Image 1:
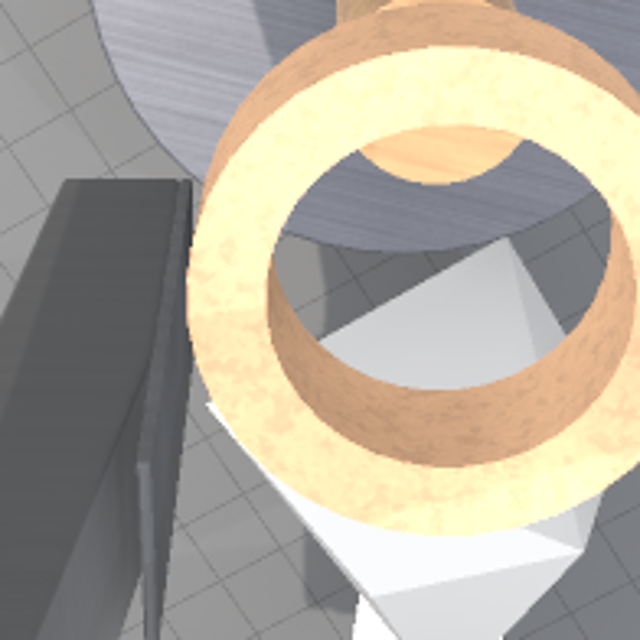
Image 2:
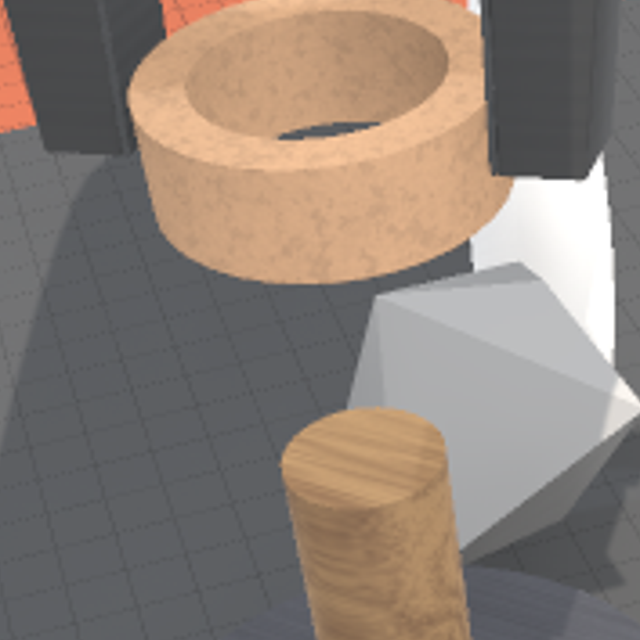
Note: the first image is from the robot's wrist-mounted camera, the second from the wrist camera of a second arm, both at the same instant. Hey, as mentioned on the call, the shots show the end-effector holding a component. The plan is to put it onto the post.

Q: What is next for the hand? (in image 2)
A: It's lined up and straight, so guide it straight on.
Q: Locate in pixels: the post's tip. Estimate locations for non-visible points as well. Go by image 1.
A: (437, 88)
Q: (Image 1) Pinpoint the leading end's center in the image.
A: (441, 235)
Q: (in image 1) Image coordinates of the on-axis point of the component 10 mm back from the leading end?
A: (448, 284)
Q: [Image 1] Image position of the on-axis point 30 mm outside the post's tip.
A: (457, 195)
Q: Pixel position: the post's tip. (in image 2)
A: (363, 456)
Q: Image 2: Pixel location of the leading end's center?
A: (335, 185)
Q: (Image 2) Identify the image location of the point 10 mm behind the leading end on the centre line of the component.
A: (321, 98)
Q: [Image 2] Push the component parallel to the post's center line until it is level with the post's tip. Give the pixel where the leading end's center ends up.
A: (379, 451)
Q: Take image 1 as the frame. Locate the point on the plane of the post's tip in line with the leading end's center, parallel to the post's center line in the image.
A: (421, 101)
